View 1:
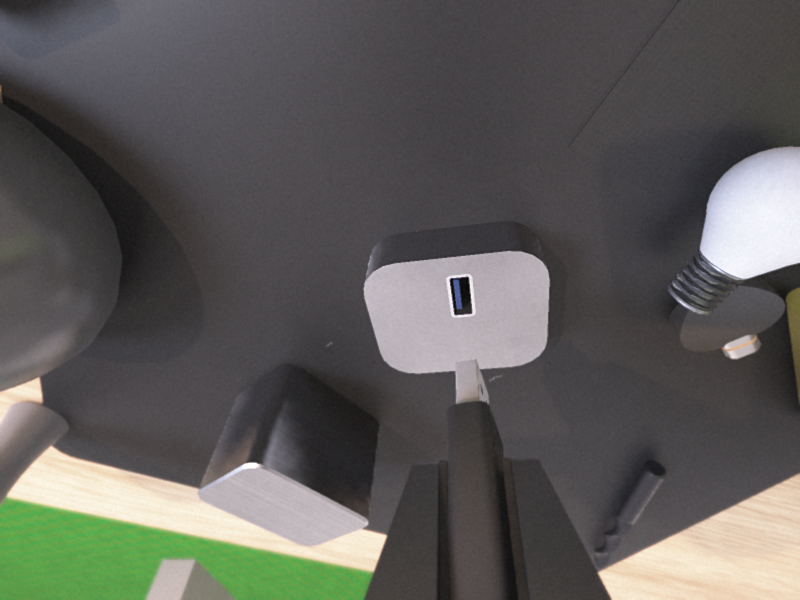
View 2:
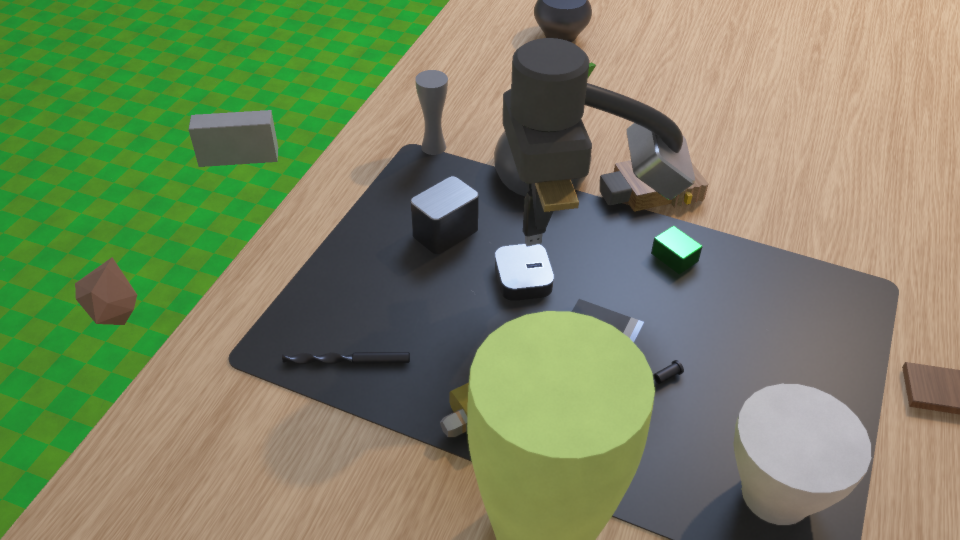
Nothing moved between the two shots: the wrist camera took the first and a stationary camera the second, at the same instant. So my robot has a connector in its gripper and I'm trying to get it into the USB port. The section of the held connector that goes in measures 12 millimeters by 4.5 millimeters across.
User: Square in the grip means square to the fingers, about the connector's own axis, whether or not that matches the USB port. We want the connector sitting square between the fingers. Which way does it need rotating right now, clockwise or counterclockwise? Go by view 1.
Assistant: It needs rotating clockwise, by 9°.
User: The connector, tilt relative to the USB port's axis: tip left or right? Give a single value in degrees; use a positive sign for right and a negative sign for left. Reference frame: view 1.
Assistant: 0
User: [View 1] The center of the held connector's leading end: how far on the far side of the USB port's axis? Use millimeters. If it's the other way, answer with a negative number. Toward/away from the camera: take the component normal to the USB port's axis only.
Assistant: 2
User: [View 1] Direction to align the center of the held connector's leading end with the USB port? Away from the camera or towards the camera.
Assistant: towards
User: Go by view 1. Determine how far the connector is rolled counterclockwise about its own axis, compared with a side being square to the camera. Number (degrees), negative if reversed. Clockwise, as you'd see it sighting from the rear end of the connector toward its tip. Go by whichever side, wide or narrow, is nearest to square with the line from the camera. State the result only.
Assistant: 10
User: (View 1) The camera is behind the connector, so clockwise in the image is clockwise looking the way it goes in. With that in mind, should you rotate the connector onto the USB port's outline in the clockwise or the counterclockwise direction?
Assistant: Rotate it in the clockwise direction.
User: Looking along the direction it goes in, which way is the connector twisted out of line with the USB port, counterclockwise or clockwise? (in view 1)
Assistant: It's twisted 9° counterclockwise out of line.
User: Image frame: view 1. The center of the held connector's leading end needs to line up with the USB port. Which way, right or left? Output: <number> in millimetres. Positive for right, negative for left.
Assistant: -1
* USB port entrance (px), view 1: (461, 296)
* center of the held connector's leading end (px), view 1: (472, 378)
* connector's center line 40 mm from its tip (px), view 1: (486, 588)
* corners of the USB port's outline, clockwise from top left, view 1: (449, 278), (469, 276), (472, 313), (454, 315)
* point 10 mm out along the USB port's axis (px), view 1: (463, 323)
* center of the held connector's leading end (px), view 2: (533, 243)
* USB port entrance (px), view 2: (534, 265)
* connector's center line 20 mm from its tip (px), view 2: (534, 223)
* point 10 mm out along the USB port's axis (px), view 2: (535, 256)
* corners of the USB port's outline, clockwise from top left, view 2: (525, 264), (541, 262), (542, 266), (527, 268)
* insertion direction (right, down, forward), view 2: [-0.01, 0.70, 0.71]
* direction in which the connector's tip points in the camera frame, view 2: [-0.01, 0.71, 0.71]
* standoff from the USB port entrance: 25 mm
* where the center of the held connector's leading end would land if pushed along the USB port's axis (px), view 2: (531, 266)
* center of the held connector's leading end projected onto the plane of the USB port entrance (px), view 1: (466, 303)
